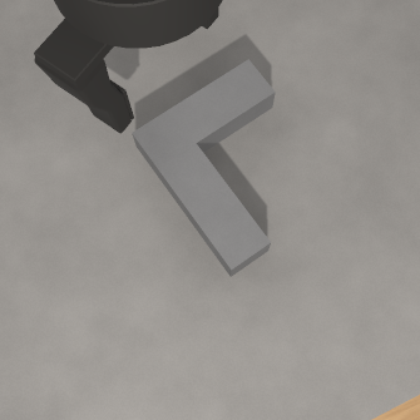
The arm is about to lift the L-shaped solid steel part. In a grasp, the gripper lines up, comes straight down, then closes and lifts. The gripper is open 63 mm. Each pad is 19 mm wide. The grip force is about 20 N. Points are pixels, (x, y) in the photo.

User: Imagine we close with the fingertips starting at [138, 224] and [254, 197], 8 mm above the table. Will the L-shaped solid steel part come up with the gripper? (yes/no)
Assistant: yes
